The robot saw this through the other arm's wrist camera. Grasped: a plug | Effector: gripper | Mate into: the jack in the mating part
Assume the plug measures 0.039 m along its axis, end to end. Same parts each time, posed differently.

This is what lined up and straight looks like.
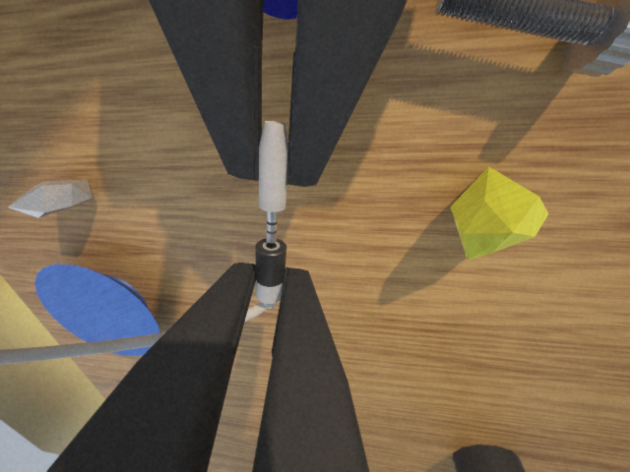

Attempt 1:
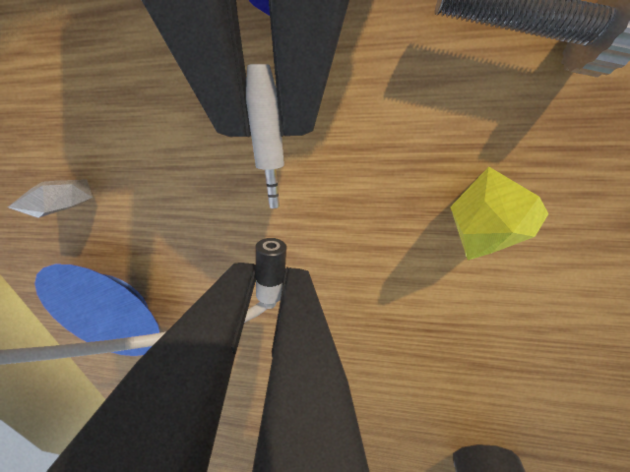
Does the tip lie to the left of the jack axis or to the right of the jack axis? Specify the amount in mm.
right, 1 mm

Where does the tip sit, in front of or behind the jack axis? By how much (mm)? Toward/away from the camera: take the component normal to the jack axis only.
behind, 1 mm

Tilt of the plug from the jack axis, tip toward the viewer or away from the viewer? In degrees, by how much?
toward, 2°

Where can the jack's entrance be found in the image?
[271, 245]

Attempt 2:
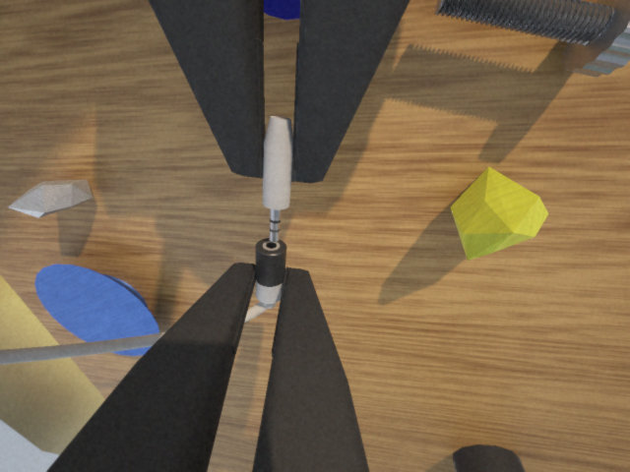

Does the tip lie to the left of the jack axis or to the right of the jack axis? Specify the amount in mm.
right, 1 mm

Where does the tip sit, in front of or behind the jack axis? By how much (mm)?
in front, 1 mm

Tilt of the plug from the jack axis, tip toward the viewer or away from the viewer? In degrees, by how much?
0°

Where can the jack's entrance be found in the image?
[271, 245]

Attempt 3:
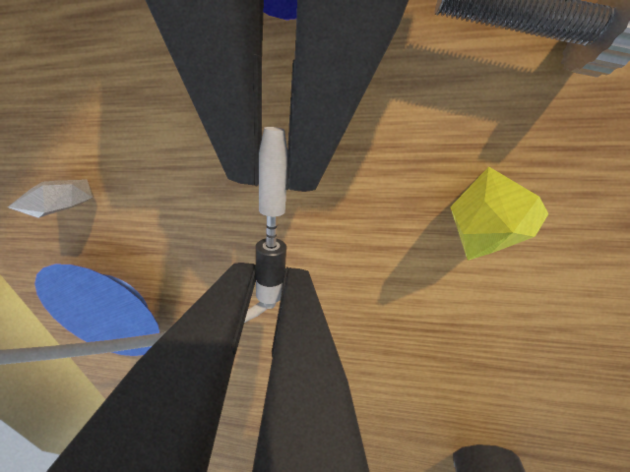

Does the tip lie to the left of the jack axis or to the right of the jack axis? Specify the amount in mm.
0 mm

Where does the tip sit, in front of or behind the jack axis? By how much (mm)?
0 mm

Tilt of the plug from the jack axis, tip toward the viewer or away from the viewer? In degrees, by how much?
0°

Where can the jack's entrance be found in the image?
[271, 245]
